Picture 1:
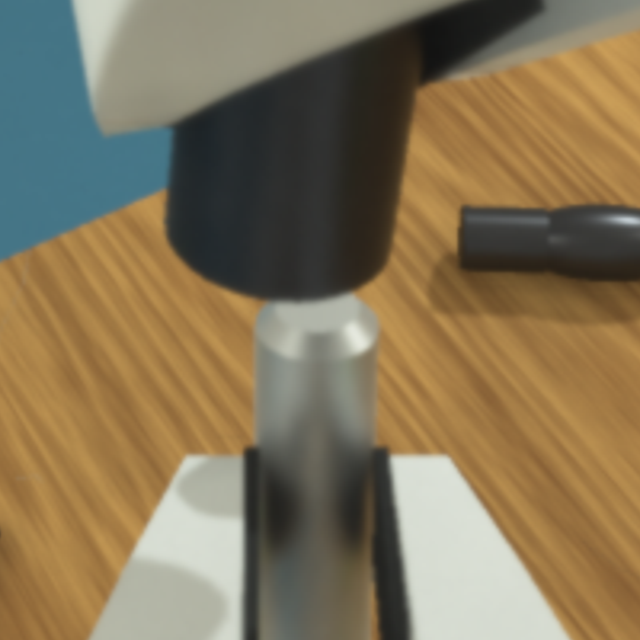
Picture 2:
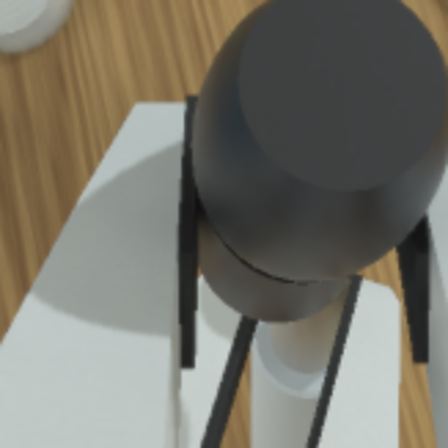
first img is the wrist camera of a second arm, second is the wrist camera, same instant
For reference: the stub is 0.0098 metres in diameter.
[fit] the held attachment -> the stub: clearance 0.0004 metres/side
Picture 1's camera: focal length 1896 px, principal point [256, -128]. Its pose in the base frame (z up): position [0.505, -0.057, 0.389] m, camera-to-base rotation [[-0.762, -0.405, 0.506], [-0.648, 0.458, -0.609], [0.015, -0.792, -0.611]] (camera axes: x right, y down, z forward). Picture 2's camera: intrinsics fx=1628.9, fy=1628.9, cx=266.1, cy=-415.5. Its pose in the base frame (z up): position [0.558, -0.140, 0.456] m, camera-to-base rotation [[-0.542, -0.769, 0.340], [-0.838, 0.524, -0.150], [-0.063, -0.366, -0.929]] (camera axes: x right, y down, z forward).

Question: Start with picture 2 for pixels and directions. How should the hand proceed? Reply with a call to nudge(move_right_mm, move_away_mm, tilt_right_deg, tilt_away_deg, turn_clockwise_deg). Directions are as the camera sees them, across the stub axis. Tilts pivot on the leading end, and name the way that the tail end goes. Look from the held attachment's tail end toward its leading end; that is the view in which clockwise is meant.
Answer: nudge(4.4, 5.4, -5, 5, 0)
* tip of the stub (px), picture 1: [317, 307]
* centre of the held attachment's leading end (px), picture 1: [277, 233]
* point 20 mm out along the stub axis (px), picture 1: [320, 80]
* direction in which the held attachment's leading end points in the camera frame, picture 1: [-0.10, 0.90, 0.41]
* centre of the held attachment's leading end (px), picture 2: [276, 231]
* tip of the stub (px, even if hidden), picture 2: [321, 212]
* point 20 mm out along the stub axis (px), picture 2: [328, 149]
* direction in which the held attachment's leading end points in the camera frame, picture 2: [-0.08, 0.54, 0.84]
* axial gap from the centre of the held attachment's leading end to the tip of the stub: 10.6 mm
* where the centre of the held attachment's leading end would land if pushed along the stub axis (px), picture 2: [275, 261]
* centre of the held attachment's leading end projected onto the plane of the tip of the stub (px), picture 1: [277, 354]

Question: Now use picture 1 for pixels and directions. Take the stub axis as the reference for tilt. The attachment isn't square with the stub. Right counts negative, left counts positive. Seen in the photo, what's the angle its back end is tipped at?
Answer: -6°

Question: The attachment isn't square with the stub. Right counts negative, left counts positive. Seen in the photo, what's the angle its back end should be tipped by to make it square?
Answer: 6°

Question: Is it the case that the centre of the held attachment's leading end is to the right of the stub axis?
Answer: no

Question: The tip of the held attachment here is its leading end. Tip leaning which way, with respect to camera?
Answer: Away from the camera.
